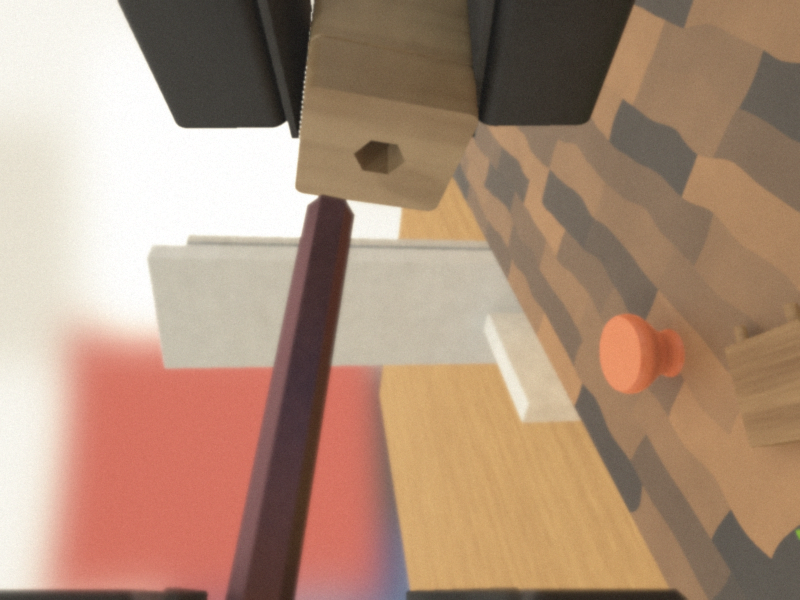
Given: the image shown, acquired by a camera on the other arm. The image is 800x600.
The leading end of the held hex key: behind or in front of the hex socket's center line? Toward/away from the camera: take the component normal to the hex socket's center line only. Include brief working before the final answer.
Leading end at (331, 207), hex socket at (379, 157)
Gap along the axis ≈ 7.3 mm
Pushed straight in, it lands at (335, 150)
Its miss has a component of 4.3 px toward the viewer
Scale that way ≈ 6.37 px/mm
Offset = 4.3 / 6.37 = 0.7 mm
Final answer: in front
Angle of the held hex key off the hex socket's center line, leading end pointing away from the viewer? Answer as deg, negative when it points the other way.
1
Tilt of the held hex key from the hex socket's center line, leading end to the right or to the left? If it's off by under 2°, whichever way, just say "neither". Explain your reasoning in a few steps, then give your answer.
Leading end at (331, 207)
30 mm back along its center line: (273, 526)
If it were straight, that would be at (311, 529)
The difference has a component of 37.4 px to the left
At about 13.36 px/mm, that's 37.4 / 13.36 = 2.8 mm
Its tail end leans asin(2.8 / 30) = 5° that way, so its leading end points to the right
Final answer: right
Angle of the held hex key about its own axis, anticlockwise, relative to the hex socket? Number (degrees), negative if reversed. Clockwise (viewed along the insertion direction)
0
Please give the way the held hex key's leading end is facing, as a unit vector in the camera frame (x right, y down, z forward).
[0.09, -0.88, 0.47]
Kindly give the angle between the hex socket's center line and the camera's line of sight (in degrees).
49°
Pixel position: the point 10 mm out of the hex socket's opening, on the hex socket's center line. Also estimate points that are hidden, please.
(378, 236)
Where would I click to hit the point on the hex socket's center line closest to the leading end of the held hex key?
(378, 213)
